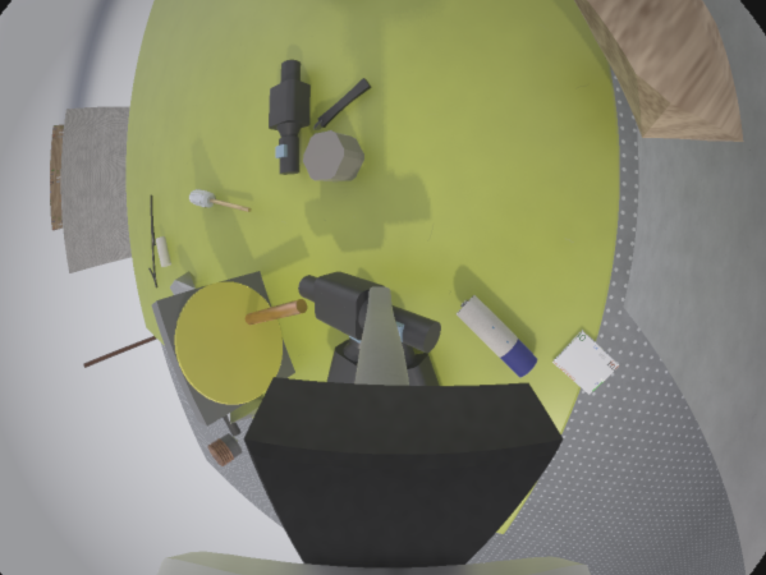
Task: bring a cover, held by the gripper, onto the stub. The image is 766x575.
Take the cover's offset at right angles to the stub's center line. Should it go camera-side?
No.
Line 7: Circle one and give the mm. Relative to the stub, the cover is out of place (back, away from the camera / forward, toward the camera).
Forward, toward the camera, 3.1 mm
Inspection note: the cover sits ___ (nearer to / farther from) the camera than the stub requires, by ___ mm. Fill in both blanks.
Nearer to, 3.1 mm
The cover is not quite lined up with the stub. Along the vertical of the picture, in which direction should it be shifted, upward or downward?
Downward
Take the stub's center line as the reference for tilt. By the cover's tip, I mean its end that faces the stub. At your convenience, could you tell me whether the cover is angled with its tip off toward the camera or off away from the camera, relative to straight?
Away
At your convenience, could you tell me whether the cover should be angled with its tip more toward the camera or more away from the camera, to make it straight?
Toward
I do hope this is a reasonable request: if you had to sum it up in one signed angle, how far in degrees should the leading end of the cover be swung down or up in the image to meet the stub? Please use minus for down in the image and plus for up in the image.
-25°
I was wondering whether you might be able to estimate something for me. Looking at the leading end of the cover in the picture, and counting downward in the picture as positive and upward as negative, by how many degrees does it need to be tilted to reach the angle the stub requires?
+25°
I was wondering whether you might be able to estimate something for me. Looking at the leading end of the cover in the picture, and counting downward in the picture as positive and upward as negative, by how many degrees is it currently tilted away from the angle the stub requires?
-25°
